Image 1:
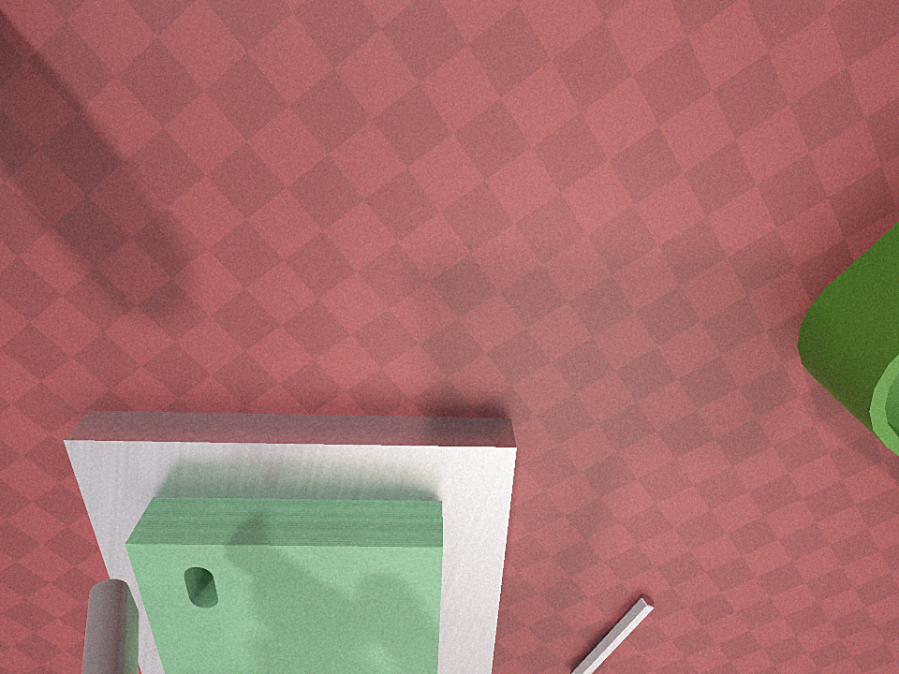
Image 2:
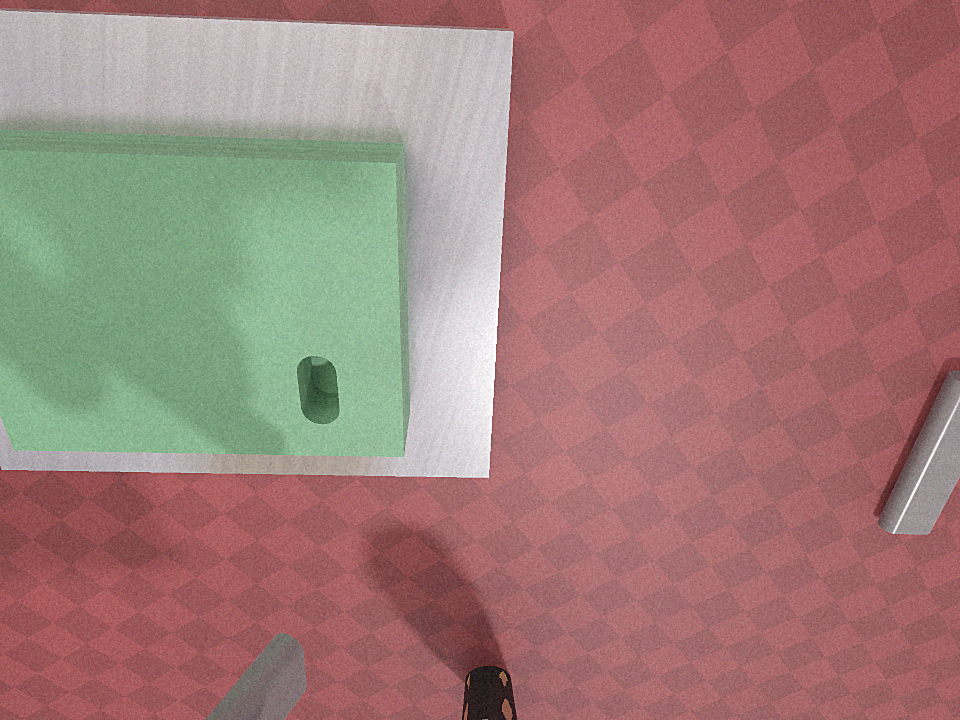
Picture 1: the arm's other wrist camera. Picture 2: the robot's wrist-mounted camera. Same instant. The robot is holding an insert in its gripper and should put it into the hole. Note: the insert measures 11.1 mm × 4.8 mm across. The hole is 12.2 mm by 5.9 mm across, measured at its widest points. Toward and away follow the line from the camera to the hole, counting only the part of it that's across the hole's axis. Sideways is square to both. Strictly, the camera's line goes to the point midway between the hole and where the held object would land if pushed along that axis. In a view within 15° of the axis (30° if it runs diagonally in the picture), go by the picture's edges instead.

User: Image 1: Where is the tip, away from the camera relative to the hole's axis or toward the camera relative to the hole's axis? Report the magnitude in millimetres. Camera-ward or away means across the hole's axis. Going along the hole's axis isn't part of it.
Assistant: toward, 25.7 mm
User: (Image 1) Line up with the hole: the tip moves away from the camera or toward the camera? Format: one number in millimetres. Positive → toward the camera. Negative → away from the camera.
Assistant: -25.7
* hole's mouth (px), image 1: [201, 588]
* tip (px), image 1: [115, 604]
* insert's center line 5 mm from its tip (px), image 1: [113, 636]
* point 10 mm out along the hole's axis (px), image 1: [182, 632]
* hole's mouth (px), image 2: [318, 391]
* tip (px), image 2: [290, 663]
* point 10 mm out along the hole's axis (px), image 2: [303, 430]
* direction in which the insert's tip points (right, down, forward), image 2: [0.35, -0.37, 0.86]
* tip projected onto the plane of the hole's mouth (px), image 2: [326, 528]
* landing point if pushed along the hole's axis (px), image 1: [182, 481]
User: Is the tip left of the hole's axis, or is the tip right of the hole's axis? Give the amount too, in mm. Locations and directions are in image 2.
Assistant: right, 7.6 mm
